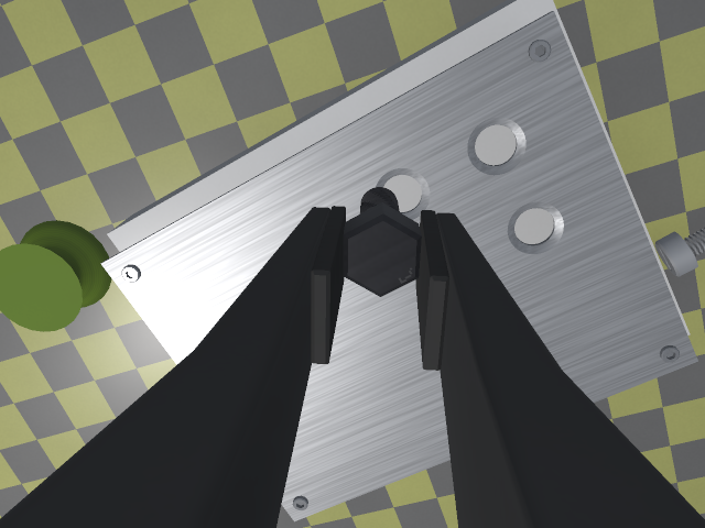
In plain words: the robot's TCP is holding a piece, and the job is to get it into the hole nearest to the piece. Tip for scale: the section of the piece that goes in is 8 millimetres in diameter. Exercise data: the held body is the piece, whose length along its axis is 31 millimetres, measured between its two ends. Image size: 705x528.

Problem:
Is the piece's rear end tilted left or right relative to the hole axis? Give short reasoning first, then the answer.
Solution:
Leading end at (379, 204)
30 mm back along its center line: (381, 255)
If it were straight, that would be at (375, 257)
The difference has a component of 6.4 px right
At about 6.17 px/mm, that's 6.4 / 6.17 = 1.0 mm
Its rear end leans asin(1.0 / 30) = 2° that way, so its leading end points left
Final answer: Right
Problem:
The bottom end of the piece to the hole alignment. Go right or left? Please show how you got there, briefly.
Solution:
Leading end at (379, 204), hole at (402, 195)
Gap along the axis ≈ 11.2 mm
Pushed straight in, it lands at (380, 190)
Its miss has a component of 21.8 px left
Scale that way ≈ 4.46 px/mm
Offset = 21.8 / 4.46 = 4.9 mm
Final answer: Right
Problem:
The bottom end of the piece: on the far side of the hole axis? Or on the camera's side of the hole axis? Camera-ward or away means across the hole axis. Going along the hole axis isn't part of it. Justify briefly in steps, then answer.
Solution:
Leading end at (379, 204), hole at (402, 195)
Gap along the axis ≈ 11.2 mm
Pushed straight in, it lands at (380, 190)
Its miss has a component of 5.0 px towards the camera
Scale that way ≈ 4.31 px/mm
Offset = 5.0 / 4.31 = 1.2 mm
Final answer: Camera's side
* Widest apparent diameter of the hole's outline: 40 px
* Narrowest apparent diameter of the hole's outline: 38 px
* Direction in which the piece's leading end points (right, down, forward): [0.02, -0.36, 0.93]
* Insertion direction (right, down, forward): [0.06, -0.38, 0.93]
